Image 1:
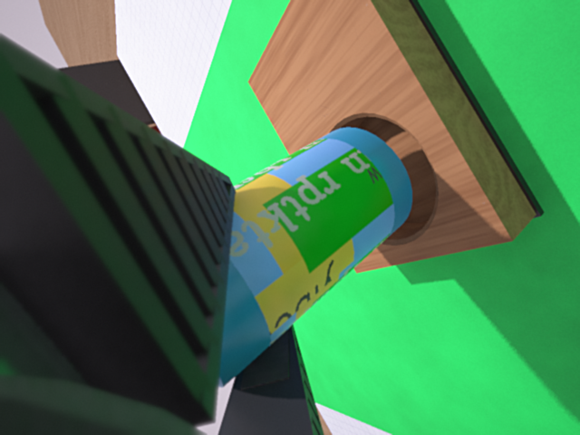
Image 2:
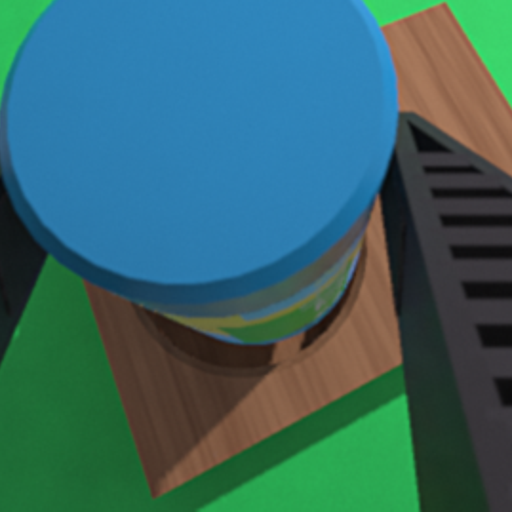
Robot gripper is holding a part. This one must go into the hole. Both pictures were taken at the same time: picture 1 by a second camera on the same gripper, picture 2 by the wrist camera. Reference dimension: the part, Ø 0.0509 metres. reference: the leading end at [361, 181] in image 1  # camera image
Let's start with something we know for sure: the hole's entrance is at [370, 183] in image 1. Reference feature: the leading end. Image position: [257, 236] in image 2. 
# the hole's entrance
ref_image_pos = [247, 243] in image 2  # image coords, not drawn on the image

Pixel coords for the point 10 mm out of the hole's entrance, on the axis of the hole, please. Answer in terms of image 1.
[356, 191]
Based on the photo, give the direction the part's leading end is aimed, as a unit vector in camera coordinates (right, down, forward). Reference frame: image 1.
[0.72, -0.49, 0.48]
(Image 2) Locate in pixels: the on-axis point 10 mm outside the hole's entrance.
[247, 235]
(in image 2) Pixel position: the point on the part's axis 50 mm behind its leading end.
[236, 184]
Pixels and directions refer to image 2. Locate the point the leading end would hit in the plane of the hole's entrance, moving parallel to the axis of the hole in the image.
[257, 239]
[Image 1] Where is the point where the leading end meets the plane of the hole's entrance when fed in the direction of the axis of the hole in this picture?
[368, 177]
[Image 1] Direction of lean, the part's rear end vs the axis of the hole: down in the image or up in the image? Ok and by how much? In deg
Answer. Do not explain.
down, 5°
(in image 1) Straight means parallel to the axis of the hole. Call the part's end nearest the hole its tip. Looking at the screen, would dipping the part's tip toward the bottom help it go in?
Yes
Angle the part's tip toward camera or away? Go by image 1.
away
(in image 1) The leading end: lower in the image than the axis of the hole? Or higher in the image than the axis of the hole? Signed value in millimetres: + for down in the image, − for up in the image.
-2.8
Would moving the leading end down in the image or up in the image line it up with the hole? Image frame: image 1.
down
